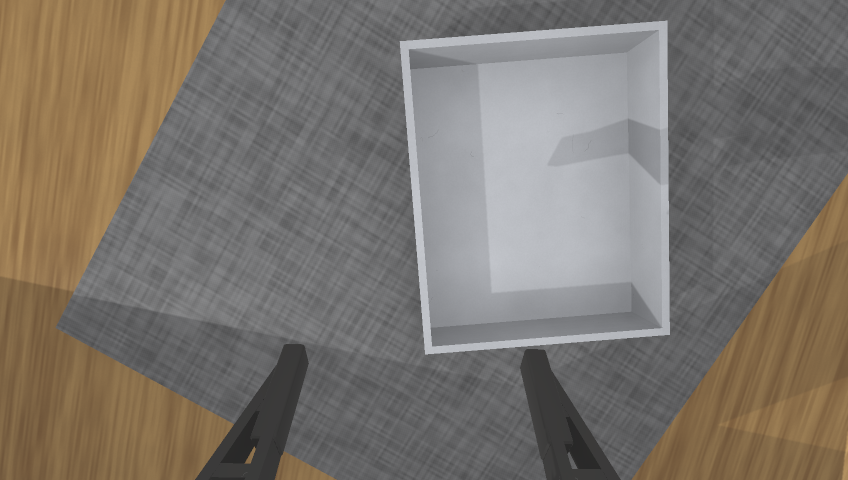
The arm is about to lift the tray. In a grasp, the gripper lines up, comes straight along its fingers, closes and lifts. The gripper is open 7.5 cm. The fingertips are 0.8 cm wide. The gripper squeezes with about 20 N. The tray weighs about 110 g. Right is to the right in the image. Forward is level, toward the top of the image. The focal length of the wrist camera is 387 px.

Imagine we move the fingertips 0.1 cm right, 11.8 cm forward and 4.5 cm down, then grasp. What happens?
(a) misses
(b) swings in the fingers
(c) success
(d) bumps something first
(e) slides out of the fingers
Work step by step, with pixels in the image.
Open fingertips: (331, 48) and (505, 53)
Their height above the table: 5.4 cm
Way in: clear.
Between the pads: nothing. They close 2.3 cm short of it.
Answer: a

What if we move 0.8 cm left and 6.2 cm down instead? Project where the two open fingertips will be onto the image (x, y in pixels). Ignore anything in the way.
(325, 304) and (473, 308)

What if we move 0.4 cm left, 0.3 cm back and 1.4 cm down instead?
(306, 347) and (501, 351)

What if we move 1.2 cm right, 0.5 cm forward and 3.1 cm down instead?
(355, 312) and (530, 316)

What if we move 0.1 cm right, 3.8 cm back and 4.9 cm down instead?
(341, 389) and (495, 392)

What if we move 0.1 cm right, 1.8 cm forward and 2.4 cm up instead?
(285, 327) and (549, 333)

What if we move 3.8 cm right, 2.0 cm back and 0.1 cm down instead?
(417, 404) and (625, 408)

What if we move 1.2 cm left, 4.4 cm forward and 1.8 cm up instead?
(242, 231) and (501, 237)
